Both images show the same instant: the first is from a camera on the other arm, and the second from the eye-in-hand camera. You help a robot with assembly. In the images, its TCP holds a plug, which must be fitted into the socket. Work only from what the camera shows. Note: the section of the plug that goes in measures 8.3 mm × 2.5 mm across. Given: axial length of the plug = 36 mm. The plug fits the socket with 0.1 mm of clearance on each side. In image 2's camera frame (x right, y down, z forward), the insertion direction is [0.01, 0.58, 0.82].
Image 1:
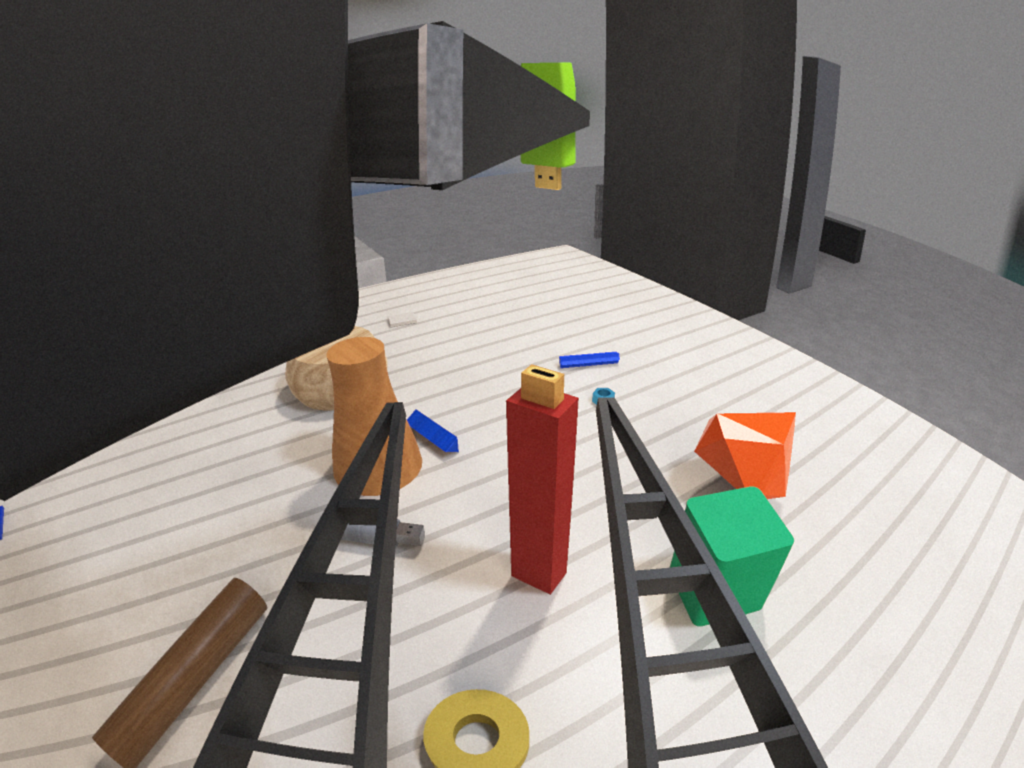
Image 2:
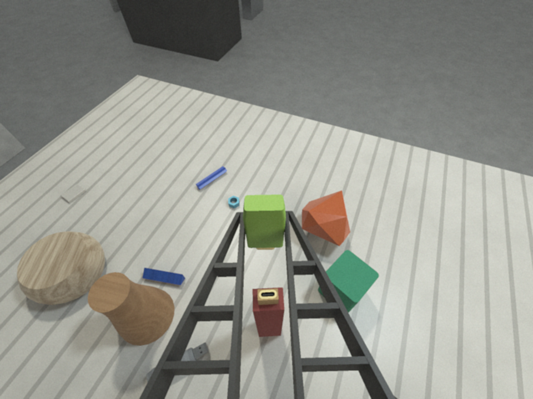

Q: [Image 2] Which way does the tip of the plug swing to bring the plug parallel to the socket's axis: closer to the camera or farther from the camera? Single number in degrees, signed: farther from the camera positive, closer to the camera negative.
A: -2
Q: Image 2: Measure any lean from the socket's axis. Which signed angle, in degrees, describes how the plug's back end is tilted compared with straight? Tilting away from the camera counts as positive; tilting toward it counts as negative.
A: -2°
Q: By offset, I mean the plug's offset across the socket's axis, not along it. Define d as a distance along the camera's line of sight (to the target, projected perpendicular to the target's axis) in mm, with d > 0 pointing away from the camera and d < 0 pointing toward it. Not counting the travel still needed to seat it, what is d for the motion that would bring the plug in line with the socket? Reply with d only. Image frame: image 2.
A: -2.6
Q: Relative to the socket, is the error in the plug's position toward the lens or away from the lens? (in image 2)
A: Away from the lens
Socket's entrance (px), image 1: (542, 373)
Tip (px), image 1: (548, 187)
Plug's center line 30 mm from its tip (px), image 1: (546, 82)
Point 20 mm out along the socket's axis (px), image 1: (543, 316)
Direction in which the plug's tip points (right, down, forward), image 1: [0.03, 0.84, 0.55]
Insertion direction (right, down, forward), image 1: [0.02, 0.86, 0.52]
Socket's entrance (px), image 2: (267, 294)
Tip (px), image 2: (265, 247)
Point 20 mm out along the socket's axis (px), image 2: (267, 283)
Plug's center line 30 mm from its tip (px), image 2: (264, 211)
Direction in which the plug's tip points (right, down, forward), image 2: [0.00, 0.55, 0.84]
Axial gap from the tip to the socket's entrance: 58.9 mm
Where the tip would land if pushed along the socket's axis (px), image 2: (267, 290)
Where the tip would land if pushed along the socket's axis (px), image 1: (546, 369)
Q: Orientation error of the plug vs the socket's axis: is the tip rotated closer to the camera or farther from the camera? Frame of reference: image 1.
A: Farther
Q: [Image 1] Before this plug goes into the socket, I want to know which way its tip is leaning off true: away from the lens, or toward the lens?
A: Away from the lens
